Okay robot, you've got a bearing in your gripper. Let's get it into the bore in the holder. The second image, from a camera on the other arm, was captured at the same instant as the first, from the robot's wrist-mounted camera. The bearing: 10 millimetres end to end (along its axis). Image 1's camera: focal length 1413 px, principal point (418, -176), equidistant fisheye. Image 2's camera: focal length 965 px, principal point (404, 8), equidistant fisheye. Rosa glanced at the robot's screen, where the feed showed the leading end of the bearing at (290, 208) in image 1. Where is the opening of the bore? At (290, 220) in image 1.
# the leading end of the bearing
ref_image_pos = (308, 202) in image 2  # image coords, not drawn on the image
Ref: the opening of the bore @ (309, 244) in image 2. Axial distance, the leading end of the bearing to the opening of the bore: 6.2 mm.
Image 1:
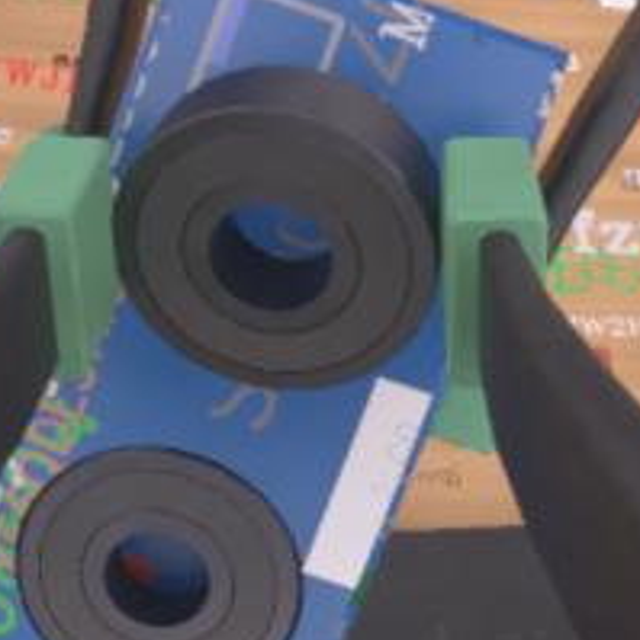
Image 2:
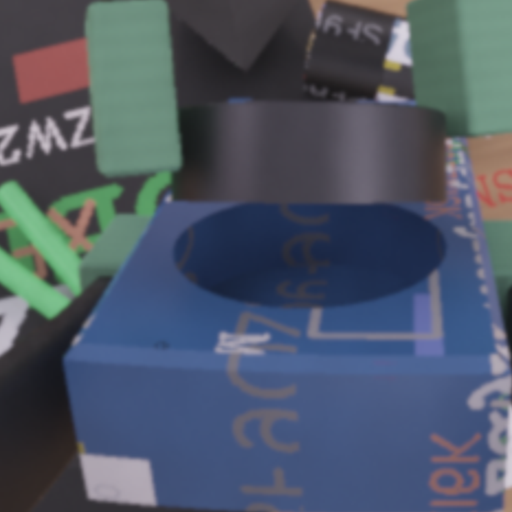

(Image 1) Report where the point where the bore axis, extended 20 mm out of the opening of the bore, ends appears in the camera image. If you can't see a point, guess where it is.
(274, 250)
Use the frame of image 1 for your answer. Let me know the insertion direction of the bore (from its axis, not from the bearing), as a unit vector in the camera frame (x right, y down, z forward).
[-0.02, 0.14, 0.99]
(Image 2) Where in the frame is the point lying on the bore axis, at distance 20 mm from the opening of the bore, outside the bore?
(304, 81)
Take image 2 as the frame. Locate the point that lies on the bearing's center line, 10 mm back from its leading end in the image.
(308, 115)
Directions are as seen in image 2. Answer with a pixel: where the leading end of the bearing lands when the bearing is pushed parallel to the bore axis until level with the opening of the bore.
(310, 252)
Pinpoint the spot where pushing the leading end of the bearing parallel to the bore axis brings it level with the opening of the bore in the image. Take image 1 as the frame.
(294, 200)
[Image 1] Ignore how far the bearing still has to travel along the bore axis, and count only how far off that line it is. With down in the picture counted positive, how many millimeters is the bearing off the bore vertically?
-2 mm
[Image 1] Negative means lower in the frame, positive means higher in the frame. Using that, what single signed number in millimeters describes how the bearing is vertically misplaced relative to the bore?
+2 mm
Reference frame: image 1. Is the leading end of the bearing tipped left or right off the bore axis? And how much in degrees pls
right, 7°
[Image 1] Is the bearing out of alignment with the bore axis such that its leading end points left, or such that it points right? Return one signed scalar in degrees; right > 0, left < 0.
7
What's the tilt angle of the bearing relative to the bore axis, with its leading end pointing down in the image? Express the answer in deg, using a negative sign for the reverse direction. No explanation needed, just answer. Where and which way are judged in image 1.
-21
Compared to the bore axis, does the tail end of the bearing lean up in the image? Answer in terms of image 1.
no
